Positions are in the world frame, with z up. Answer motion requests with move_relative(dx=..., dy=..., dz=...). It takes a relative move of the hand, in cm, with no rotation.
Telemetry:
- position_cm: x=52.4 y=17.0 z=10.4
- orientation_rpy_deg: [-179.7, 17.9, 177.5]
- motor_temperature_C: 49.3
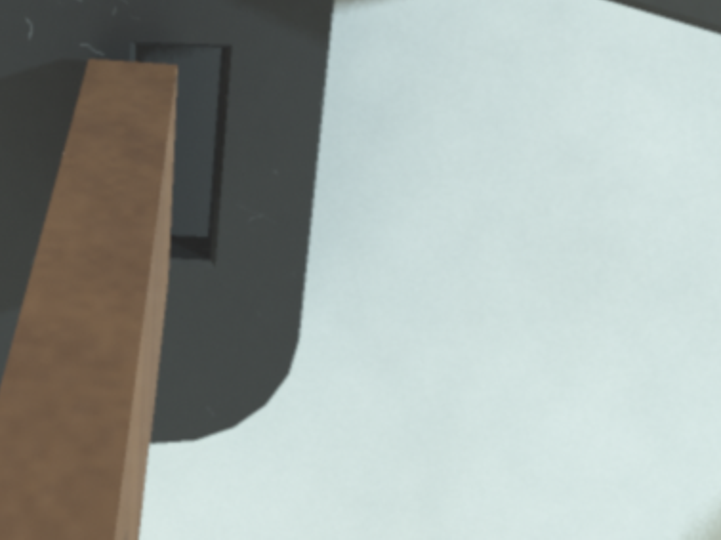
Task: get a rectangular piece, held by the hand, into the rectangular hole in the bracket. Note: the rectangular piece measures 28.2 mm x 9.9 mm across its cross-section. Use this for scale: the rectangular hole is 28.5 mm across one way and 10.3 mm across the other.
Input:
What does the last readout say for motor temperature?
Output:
49.3 C
